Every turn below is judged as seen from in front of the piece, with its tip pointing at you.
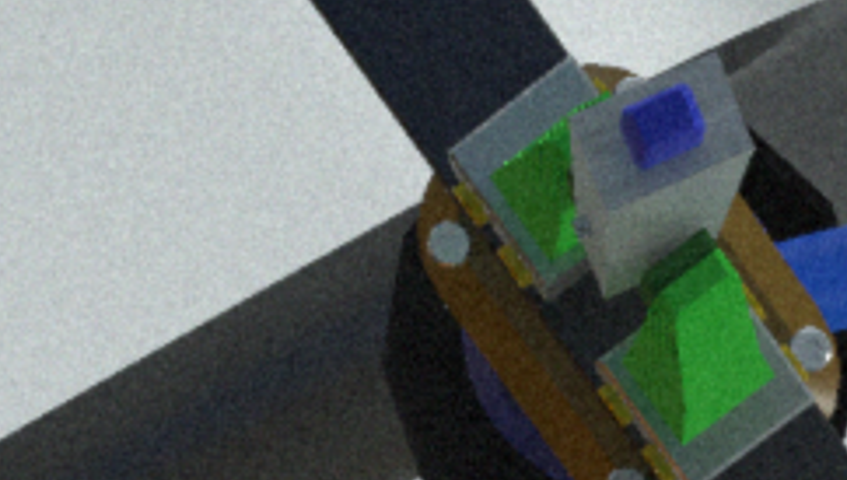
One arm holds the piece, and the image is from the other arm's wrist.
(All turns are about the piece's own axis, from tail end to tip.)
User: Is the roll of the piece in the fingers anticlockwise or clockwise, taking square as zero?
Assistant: clockwise
